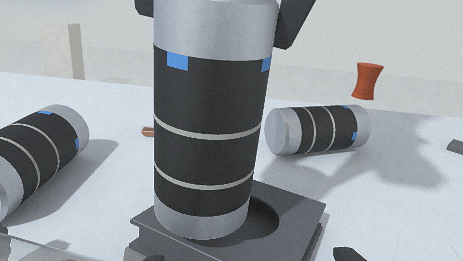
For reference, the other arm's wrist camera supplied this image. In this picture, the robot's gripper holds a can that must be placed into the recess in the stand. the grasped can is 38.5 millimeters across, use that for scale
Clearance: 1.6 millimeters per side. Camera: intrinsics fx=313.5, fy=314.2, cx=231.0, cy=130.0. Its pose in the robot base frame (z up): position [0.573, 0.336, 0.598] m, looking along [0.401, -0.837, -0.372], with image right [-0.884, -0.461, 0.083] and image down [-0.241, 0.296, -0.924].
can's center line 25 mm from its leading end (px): (205, 157)
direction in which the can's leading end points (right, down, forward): [-0.10, 0.90, 0.42]
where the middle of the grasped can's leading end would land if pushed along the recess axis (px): (199, 228)

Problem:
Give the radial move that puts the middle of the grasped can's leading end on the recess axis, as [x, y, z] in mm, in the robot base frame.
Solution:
[-6.7, -24.0, -2.5]
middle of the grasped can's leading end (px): (201, 209)

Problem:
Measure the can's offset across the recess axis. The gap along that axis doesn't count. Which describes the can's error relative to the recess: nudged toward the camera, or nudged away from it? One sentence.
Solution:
It's nudged toward the camera.
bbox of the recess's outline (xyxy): [194, 189, 280, 237]
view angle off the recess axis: 59 degrees

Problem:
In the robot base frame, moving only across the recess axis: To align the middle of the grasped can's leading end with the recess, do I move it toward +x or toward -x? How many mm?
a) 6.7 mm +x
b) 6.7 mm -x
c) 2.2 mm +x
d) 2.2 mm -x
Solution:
b
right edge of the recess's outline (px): (279, 216)
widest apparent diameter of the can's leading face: 83 px
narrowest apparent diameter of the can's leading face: 54 px

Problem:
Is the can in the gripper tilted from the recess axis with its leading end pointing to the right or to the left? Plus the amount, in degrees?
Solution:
1 degree right
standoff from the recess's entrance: 9.5 mm

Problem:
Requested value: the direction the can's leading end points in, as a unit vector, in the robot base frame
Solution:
[0.04, -0.04, -1.00]
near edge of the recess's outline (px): (236, 236)

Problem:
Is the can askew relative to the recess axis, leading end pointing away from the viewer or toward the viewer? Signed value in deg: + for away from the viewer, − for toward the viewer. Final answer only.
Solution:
+8

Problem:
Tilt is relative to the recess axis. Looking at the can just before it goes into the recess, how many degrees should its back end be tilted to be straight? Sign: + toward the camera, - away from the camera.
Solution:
-8°
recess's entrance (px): (237, 210)
